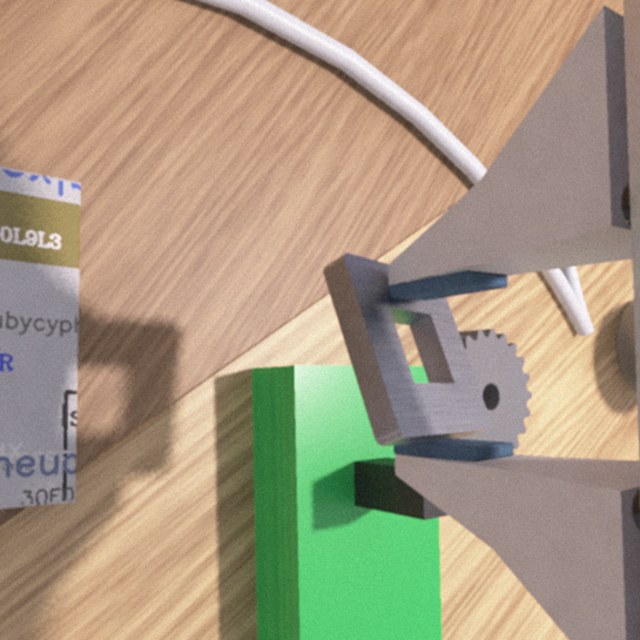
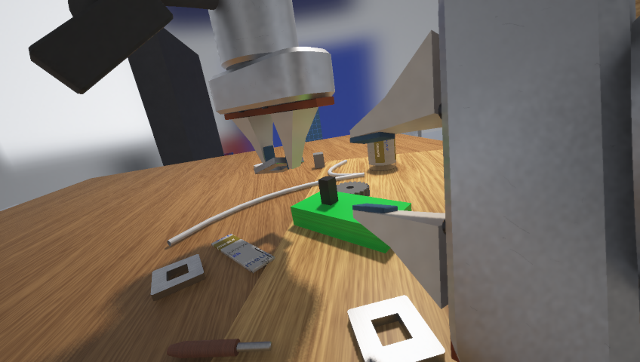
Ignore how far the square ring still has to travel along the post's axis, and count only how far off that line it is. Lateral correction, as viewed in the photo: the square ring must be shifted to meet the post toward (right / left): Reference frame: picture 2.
Right

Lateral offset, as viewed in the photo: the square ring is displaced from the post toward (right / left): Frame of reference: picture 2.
Left

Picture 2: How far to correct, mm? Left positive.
-43.0 mm

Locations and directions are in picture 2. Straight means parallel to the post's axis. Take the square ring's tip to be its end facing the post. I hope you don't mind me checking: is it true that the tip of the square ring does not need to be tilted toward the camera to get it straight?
Yes

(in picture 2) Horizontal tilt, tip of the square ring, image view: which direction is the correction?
Left

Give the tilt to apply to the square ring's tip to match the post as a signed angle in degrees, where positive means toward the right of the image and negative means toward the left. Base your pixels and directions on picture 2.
-4.4°

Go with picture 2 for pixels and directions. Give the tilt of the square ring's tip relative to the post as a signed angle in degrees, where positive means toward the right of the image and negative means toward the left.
+4.4°
